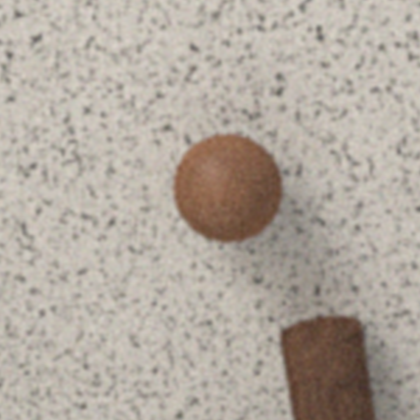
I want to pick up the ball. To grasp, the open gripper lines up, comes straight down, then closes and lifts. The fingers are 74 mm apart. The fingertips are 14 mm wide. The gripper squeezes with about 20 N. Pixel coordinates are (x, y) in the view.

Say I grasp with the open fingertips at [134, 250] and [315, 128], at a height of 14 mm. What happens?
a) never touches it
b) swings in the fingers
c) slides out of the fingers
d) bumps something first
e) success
e
